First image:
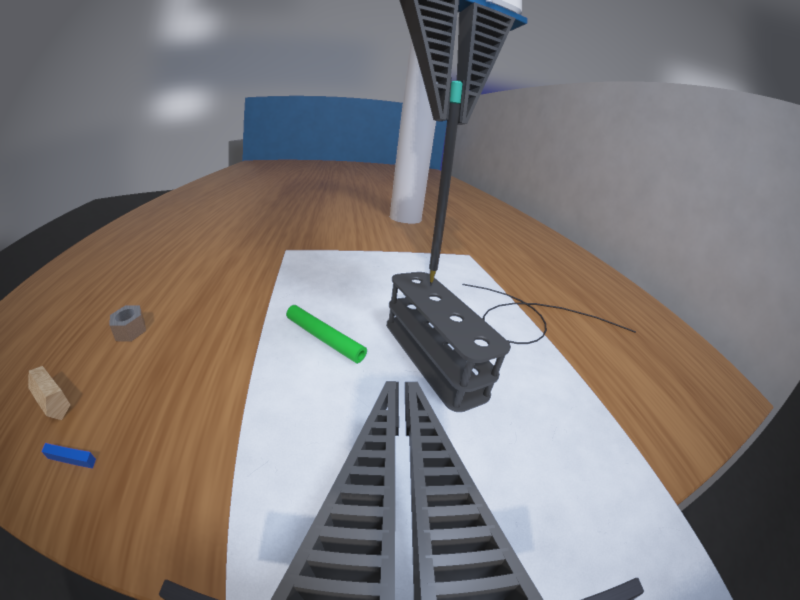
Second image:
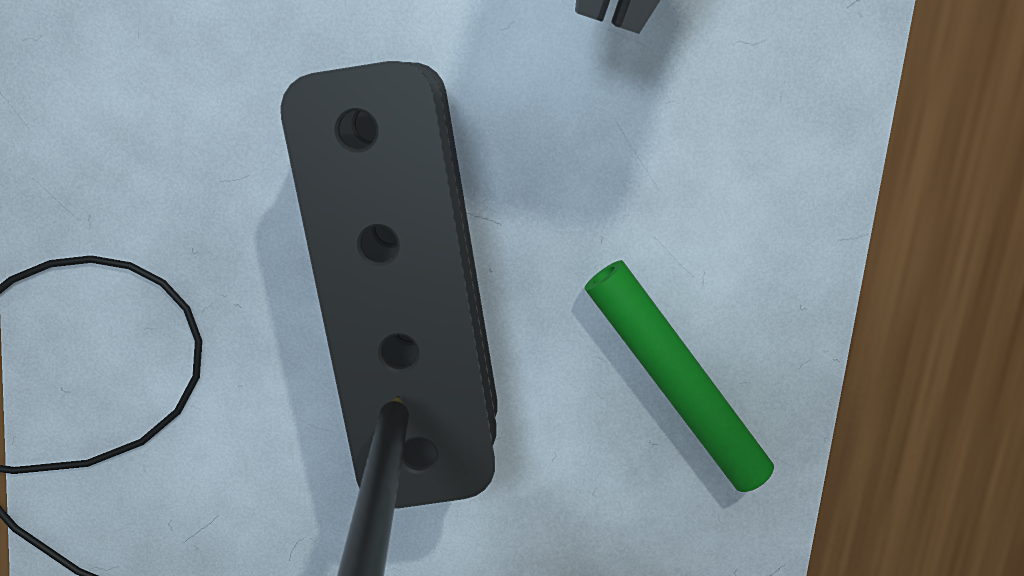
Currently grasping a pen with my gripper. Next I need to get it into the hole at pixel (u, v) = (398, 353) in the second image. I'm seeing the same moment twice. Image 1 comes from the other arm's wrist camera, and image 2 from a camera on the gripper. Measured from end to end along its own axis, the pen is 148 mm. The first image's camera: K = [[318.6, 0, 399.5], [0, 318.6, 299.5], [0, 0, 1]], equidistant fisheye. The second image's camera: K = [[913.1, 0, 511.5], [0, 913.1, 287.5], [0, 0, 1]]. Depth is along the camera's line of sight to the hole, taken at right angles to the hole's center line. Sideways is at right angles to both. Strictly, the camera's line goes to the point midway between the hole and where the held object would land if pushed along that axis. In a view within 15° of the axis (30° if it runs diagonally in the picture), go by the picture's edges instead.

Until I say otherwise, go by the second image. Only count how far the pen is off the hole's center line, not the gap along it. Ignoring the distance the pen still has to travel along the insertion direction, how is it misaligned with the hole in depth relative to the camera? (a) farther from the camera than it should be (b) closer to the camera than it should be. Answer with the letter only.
a
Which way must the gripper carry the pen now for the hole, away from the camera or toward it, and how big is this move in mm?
Toward the camera, 10.0 mm.
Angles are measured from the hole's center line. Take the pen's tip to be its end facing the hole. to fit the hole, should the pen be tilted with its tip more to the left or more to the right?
right
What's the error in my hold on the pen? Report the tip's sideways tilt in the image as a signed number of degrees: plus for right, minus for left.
-2°
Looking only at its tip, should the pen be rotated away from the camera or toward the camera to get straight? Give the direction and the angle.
Toward the camera, 5°
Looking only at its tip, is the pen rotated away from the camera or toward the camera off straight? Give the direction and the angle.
Away from the camera, 5°
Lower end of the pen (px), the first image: (430, 285)
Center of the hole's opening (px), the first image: (435, 296)
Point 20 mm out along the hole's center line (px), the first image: (439, 272)
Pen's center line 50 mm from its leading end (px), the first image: (439, 224)
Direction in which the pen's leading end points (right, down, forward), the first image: [-0.07, 0.83, 0.56]
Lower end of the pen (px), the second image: (397, 397)
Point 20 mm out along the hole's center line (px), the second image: (388, 378)
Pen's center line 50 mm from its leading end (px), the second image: (383, 468)
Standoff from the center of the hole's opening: 3.5 mm
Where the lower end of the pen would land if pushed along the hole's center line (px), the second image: (399, 392)
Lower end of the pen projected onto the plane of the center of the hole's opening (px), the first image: (430, 289)
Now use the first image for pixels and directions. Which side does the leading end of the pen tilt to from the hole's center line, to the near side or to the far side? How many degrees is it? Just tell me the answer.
Far side, 5°
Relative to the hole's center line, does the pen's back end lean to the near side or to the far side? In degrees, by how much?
Near side, 5°
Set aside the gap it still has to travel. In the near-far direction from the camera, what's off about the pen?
It's too far from the camera.
